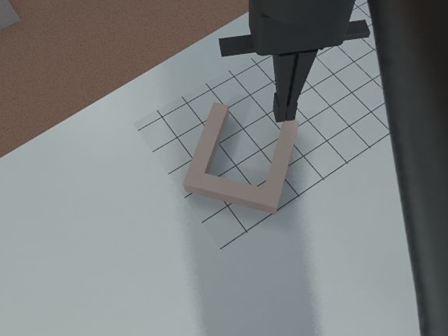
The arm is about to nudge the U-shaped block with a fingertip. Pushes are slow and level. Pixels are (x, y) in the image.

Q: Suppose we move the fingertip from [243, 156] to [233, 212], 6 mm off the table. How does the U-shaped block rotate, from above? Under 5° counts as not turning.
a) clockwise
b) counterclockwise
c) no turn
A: c
